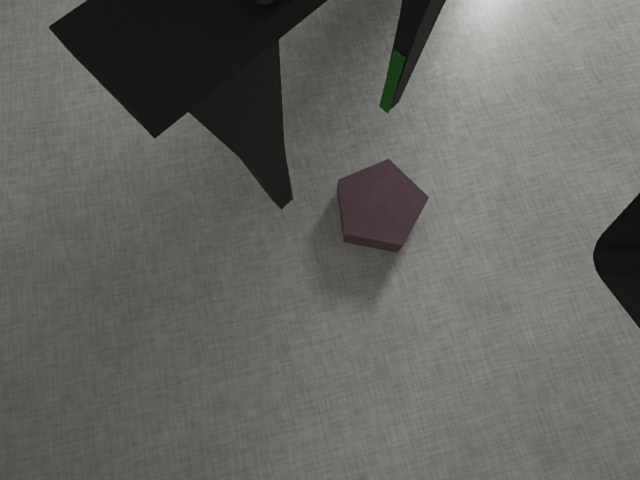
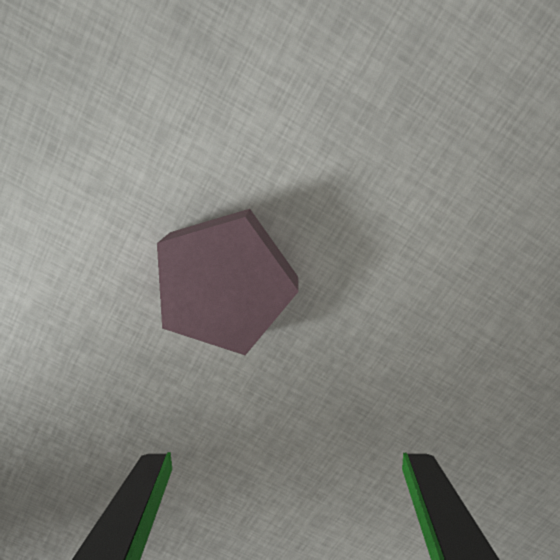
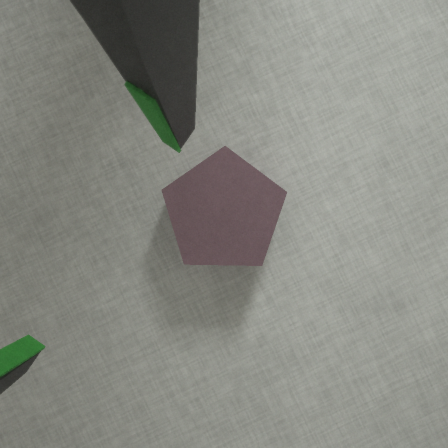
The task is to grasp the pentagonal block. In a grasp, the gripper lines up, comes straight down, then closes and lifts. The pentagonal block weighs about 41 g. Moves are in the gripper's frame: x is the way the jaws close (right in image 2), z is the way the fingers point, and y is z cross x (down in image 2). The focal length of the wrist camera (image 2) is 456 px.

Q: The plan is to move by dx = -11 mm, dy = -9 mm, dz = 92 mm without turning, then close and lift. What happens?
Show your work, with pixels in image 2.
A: Open fingertips: (197, 297) and (329, 295)
Their height above the table: 8 mm
Way in: a finger hits the pentagonal block at (192, 312).
Answer: A finger hits the pentagonal block on the way in.

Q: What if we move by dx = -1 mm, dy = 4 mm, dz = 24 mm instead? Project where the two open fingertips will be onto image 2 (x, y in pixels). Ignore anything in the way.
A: (189, 416) and (378, 416)

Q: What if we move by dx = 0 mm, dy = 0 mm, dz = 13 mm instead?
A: (184, 426) and (391, 426)

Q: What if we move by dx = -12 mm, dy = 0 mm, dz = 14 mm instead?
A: (140, 426) and (346, 426)

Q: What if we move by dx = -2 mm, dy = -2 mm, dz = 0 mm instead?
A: (165, 453) and (396, 453)

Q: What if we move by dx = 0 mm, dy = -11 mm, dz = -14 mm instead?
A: (150, 464) and (421, 464)

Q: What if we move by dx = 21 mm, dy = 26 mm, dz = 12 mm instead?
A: (262, 505) and (461, 506)

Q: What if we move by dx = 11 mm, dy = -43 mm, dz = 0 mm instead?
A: (204, 300) and (468, 297)

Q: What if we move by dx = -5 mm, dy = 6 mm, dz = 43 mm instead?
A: (191, 390) and (358, 389)
